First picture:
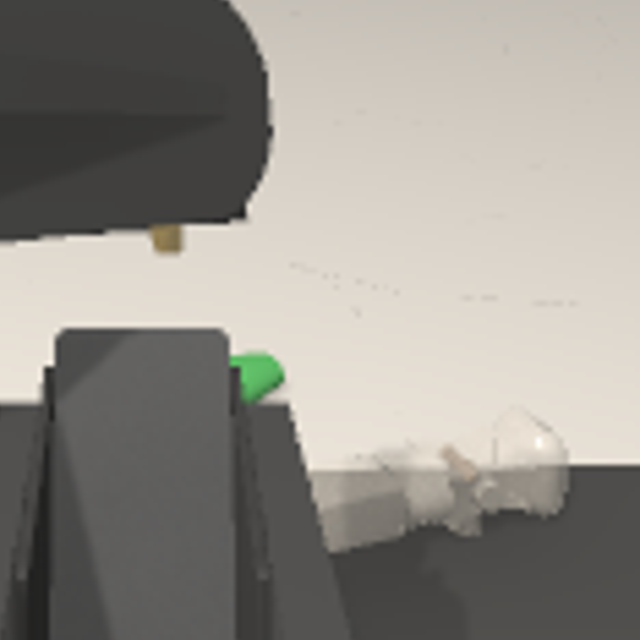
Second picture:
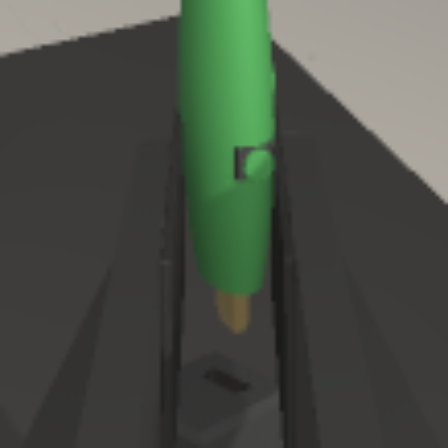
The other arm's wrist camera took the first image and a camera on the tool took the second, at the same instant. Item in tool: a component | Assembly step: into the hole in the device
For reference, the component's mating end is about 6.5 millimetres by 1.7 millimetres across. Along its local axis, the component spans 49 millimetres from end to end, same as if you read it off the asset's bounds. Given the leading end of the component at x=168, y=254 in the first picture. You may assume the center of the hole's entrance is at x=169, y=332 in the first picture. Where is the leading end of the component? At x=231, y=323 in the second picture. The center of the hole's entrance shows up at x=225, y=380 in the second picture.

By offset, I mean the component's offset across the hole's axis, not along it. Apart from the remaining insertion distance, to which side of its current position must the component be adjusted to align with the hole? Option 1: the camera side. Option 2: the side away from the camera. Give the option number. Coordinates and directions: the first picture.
2

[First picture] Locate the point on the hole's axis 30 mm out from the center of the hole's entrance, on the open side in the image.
x=166, y=26

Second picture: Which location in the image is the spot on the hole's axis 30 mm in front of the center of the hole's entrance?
x=219, y=128

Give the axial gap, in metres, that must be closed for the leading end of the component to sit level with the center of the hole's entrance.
0.0071 m

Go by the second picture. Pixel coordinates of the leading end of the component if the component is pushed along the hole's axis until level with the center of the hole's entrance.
x=232, y=384

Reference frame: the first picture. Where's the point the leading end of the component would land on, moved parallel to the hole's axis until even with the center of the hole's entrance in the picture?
x=169, y=331

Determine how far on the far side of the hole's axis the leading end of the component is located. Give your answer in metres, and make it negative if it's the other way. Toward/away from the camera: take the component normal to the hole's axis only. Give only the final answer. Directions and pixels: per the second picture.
-0.0010
